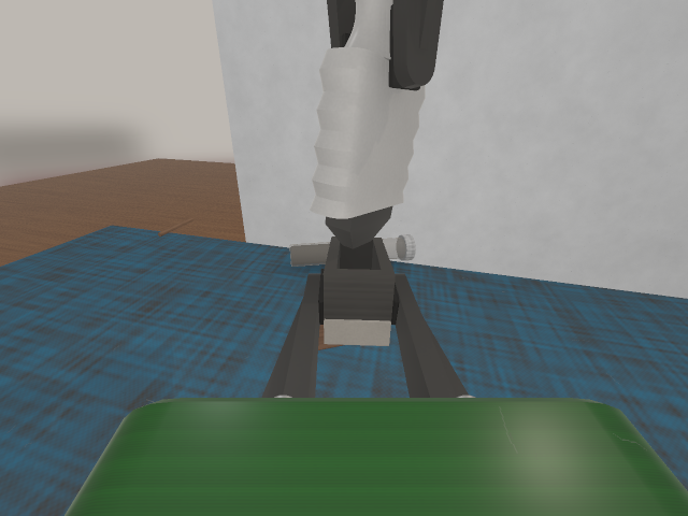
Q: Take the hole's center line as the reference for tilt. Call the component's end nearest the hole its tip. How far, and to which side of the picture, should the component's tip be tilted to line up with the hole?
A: 5.9° to the right
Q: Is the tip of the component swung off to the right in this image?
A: No.
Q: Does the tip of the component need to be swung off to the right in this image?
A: Yes.
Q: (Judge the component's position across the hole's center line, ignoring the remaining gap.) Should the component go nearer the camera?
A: Yes
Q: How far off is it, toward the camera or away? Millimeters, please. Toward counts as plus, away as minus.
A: -6.0 mm
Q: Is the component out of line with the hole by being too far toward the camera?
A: No
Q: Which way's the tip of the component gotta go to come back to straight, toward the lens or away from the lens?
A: Toward
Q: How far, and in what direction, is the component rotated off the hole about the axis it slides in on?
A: 33.9 degrees clockwise
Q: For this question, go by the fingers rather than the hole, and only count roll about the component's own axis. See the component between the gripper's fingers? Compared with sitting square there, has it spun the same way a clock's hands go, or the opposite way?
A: It has spun the opposite way to a clock's hands, by 19.8°.
